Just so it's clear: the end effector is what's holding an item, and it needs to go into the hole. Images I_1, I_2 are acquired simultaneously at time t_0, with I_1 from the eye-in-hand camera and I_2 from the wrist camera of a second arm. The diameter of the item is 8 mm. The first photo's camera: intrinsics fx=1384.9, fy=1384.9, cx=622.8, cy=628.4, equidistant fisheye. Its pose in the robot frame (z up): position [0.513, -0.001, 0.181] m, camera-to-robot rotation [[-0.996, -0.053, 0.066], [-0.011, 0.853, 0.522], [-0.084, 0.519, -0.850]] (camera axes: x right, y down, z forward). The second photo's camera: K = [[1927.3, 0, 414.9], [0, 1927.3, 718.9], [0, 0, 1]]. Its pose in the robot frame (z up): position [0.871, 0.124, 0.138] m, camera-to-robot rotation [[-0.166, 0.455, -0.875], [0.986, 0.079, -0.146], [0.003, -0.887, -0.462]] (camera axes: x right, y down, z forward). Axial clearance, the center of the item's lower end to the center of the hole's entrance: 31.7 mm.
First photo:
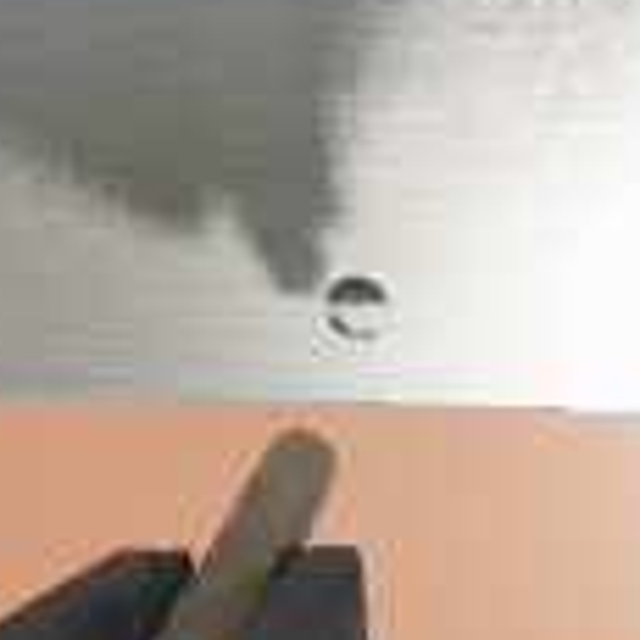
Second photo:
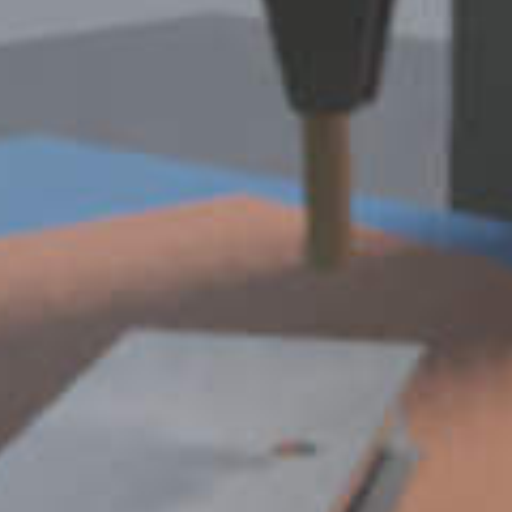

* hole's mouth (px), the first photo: (357, 308)
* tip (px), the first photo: (301, 464)
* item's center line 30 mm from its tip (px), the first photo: (229, 605)
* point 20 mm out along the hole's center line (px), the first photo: (310, 366)
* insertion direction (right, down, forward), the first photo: [0.08, -0.52, 0.85]
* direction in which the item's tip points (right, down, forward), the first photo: [0.00, -0.50, 0.87]
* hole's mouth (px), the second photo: (294, 449)
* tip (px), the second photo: (329, 268)
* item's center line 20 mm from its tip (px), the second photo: (326, 144)
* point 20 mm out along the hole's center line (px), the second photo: (291, 337)
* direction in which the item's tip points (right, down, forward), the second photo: [0.01, 0.92, 0.38]
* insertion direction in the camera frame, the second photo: [0.00, 0.89, 0.46]
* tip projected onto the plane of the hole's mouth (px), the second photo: (332, 448)
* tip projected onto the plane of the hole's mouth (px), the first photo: (375, 357)
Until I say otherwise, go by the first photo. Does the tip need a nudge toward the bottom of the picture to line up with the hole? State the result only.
no
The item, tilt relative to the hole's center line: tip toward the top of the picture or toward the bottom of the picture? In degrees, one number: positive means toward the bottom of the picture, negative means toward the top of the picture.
1.5
